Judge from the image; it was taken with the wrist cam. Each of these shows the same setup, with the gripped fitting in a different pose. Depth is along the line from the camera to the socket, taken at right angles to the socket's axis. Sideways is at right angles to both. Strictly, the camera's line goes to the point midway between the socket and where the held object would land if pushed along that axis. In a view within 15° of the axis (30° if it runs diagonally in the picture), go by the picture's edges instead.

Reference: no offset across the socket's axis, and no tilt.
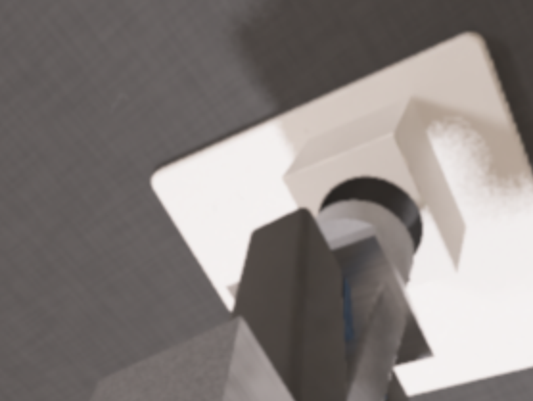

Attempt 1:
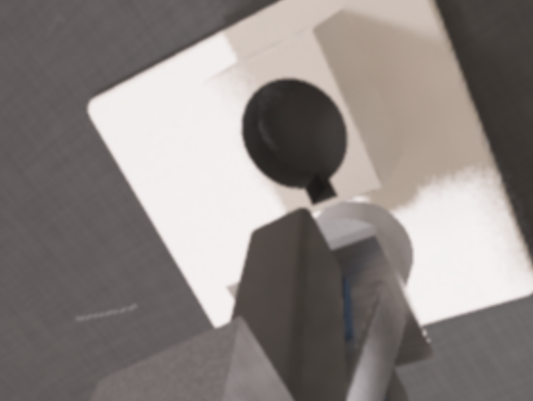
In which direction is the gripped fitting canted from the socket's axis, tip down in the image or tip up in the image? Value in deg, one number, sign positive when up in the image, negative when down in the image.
+3
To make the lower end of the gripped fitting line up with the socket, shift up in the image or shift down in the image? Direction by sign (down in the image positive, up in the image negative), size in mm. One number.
-17.3
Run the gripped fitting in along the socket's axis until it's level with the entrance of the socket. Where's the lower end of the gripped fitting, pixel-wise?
(371, 226)
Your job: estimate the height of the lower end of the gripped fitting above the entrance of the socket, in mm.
5.9 mm

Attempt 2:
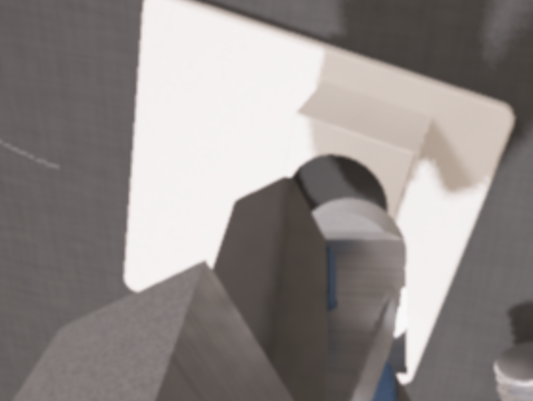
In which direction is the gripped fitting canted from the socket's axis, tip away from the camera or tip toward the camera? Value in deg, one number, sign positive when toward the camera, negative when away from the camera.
-6
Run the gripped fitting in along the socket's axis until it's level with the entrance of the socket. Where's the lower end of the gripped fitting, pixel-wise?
(369, 218)
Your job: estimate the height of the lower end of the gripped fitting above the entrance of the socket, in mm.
10.4 mm

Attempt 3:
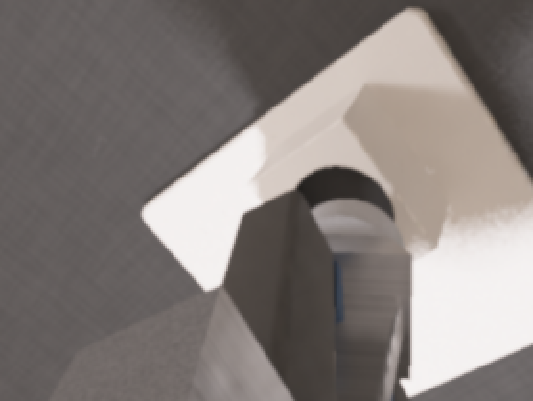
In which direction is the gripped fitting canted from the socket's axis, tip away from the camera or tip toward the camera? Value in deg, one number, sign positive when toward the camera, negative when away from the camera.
-3
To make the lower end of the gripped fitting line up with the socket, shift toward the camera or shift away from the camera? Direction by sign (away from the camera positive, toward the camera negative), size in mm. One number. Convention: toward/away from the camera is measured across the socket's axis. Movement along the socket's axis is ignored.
-0.7
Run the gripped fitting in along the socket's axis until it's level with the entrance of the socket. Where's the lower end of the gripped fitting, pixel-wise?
(358, 228)
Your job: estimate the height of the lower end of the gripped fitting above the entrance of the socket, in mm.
4.2 mm

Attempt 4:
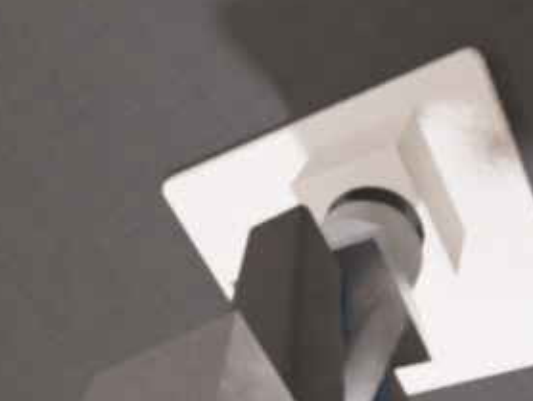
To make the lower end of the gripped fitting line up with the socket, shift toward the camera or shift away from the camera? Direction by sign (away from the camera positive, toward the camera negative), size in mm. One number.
+5.3
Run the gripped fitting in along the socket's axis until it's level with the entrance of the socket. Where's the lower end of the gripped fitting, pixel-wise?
(386, 214)
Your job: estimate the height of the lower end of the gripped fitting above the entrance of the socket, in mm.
10.9 mm

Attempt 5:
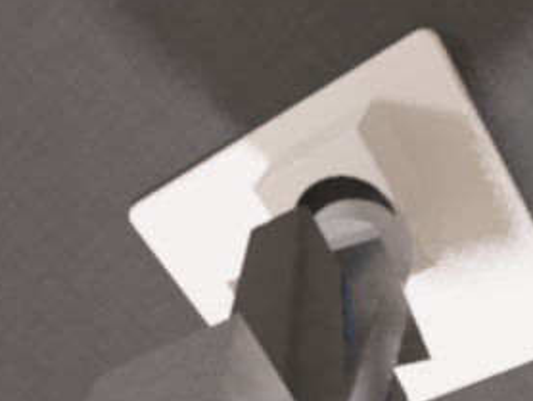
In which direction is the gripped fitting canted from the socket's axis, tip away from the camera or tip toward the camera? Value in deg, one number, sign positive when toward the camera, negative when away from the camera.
+4
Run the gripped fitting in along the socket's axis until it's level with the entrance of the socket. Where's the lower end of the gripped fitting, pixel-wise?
(367, 230)
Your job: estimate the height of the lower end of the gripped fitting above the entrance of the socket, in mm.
3.5 mm

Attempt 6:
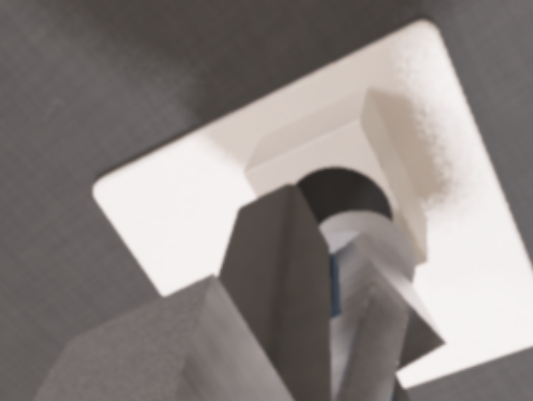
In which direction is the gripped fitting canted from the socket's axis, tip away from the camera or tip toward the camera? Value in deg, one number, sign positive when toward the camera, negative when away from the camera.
+4
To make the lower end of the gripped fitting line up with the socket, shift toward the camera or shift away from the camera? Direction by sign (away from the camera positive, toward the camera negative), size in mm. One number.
-4.2
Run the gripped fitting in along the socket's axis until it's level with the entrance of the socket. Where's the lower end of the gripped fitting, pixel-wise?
(366, 244)
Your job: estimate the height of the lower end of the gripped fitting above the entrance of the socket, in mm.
1.1 mm
